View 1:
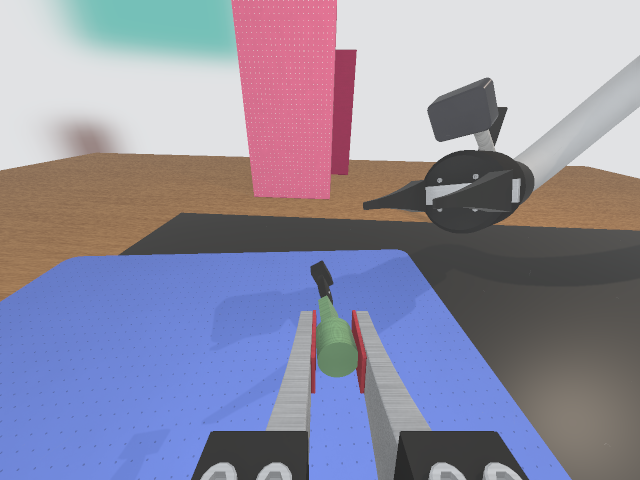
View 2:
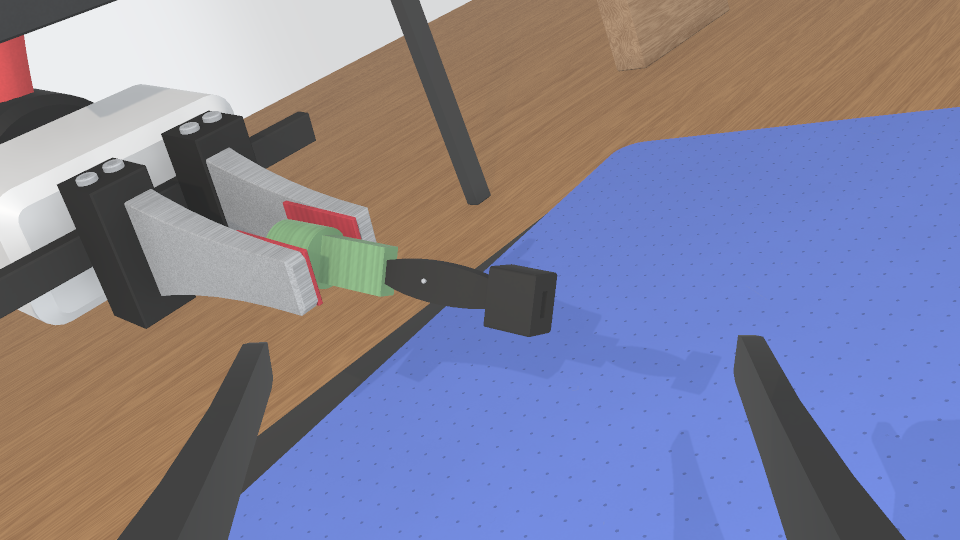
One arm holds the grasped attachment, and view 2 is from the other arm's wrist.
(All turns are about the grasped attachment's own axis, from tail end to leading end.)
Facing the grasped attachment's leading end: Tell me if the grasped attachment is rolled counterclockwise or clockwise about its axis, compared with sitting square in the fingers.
clockwise
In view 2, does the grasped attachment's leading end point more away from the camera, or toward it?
toward
